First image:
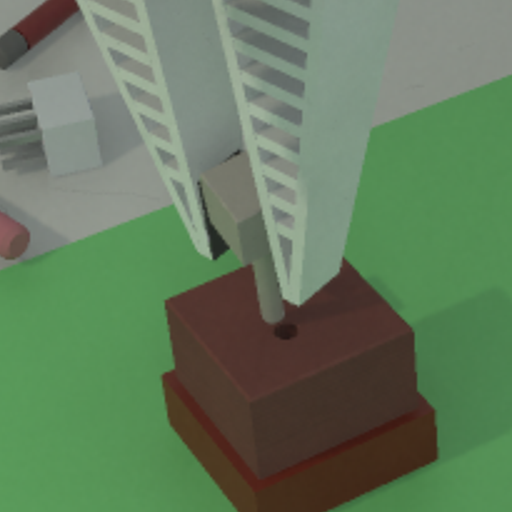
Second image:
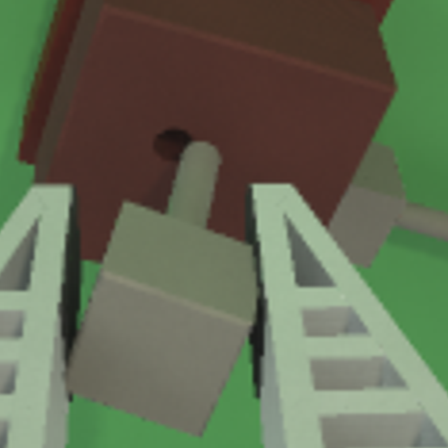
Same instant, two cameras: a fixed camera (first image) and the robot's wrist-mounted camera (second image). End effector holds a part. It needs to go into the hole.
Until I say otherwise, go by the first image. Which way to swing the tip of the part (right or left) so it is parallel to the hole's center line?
left
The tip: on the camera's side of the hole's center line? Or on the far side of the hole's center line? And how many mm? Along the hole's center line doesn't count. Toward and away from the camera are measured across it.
2.6 mm to the far side
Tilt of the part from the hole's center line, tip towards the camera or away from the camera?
away
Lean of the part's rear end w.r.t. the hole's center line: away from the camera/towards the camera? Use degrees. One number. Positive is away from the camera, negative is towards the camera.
-12
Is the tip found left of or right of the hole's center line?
left
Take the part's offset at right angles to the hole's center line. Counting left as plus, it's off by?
2.7 mm
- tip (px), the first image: (273, 314)
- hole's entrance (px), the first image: (286, 330)
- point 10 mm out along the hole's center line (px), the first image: (282, 298)
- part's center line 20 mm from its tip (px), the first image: (264, 261)
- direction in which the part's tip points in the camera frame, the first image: [0.12, 0.58, 0.81]
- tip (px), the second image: (200, 158)
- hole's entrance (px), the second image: (174, 146)
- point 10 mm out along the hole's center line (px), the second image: (175, 188)
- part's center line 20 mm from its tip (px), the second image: (184, 227)
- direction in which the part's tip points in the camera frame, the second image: [0.11, -0.50, 0.86]
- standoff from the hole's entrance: 3.3 mm
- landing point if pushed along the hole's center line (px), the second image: (200, 144)
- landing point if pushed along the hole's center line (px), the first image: (274, 324)
